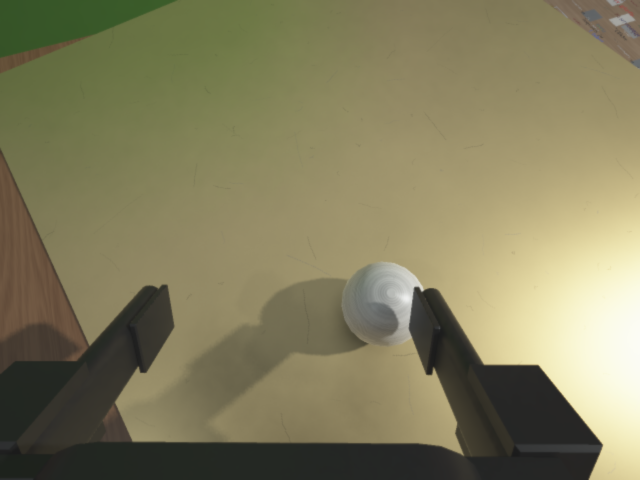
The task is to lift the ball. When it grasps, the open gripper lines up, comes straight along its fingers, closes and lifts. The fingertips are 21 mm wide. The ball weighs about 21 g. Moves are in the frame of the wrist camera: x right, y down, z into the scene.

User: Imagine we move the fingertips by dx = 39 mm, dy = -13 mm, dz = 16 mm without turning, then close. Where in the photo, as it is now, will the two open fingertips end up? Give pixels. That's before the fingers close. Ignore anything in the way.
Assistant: (272, 271) and (487, 273)

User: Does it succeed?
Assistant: No

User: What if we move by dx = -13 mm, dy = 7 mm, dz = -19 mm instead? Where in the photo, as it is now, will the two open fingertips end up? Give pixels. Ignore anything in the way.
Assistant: (113, 336) and (388, 338)

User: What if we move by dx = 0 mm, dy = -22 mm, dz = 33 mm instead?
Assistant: (199, 250) and (394, 252)

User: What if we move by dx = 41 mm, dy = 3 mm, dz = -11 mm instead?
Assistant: (268, 318) and (526, 321)

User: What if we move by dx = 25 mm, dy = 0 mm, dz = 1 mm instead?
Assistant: (233, 305) and (470, 307)

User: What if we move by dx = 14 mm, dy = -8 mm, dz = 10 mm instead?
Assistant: (214, 283) and (437, 285)

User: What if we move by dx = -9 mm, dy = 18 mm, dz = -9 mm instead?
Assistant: (139, 356) and (394, 358)

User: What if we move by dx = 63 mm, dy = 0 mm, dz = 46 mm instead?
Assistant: (324, 290) and (507, 292)
